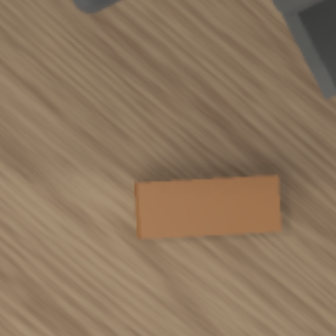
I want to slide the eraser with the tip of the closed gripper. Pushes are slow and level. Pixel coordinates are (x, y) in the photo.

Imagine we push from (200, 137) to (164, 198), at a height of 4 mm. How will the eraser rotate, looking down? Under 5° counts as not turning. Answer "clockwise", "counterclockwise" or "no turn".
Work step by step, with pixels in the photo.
In the photo, it goes mostly down.
The center of mass is at (207, 206).
The push's line passes left of the center of mass.
Pushing down, left of the center of mass, turns it counterclockwise.
Answer: counterclockwise
